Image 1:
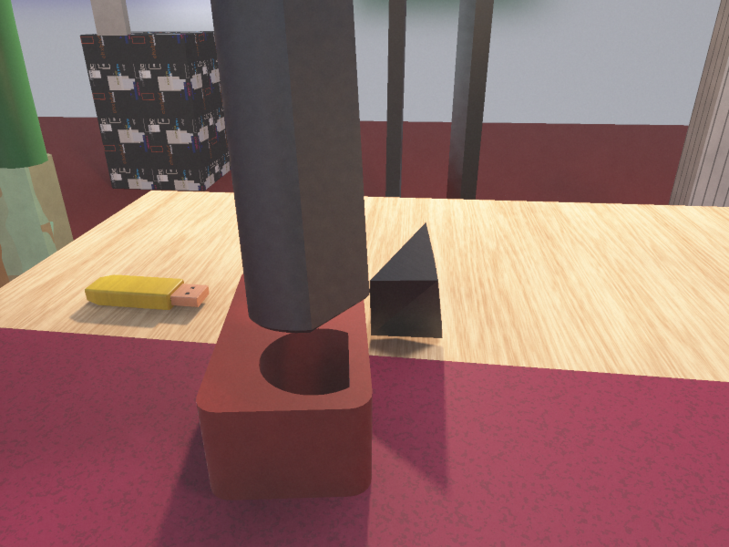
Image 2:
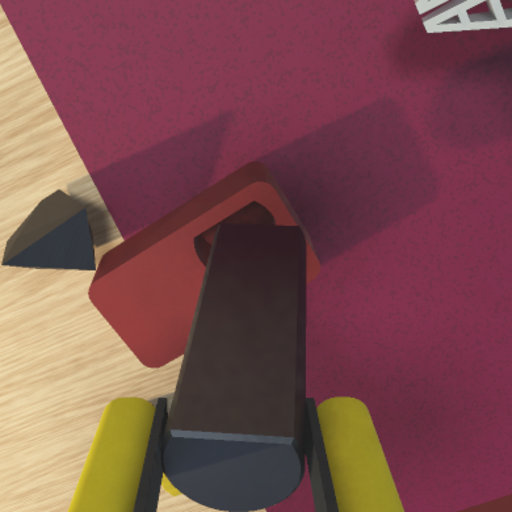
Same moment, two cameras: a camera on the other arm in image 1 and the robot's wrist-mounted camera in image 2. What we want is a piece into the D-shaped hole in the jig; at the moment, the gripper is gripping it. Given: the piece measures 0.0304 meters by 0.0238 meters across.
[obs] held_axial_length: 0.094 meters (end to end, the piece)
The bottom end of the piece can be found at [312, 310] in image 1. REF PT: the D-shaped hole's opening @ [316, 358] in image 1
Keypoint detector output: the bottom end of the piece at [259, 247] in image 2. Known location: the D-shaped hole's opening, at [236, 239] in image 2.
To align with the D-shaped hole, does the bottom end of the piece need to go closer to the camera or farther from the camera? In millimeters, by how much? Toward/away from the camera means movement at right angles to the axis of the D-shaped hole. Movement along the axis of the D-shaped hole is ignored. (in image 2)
Farther, 3.6 mm
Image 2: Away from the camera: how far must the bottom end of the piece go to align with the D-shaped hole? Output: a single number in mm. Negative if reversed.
3.6
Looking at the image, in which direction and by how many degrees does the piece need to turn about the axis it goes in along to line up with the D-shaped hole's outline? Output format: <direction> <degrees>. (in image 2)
counterclockwise 32
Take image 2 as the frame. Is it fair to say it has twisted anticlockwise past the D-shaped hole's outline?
No
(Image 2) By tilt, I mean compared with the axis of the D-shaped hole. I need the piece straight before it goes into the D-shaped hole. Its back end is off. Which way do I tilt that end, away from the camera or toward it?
Toward the camera.
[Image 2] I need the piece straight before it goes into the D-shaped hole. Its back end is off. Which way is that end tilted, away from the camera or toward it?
Away from the camera.
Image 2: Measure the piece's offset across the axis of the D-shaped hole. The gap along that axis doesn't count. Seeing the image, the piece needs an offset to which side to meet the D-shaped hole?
The left
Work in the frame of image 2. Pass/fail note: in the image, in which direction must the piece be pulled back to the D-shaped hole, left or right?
Left
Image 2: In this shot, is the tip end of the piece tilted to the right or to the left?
It's tilted to the right.
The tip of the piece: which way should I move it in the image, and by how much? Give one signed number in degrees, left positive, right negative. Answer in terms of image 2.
8°
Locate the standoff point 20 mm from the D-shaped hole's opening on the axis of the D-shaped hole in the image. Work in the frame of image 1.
[313, 293]
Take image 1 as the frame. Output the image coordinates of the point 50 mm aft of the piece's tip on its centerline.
[293, 90]
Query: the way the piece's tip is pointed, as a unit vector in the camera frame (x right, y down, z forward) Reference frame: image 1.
[0.06, 0.96, 0.27]
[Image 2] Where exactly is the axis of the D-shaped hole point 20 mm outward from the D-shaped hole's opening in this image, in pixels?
[238, 260]
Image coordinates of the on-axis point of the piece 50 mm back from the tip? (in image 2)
[247, 339]
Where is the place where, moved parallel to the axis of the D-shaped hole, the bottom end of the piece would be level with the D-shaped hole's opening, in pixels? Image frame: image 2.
[255, 226]
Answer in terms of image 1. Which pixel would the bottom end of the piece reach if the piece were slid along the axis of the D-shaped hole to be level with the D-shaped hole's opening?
[316, 377]
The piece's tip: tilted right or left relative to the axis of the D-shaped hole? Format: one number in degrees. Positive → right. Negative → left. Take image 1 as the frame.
2
